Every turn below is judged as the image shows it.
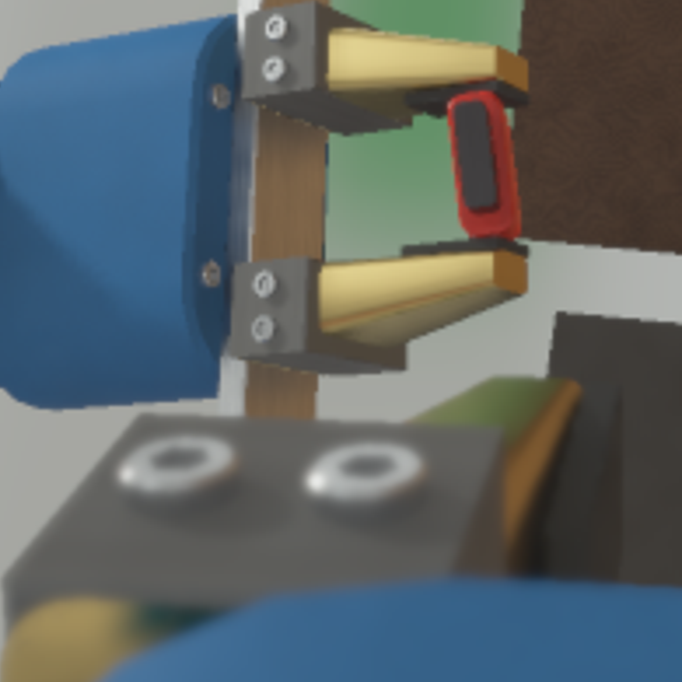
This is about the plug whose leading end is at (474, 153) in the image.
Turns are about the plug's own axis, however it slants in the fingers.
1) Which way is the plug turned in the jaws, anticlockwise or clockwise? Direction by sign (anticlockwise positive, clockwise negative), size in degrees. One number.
7
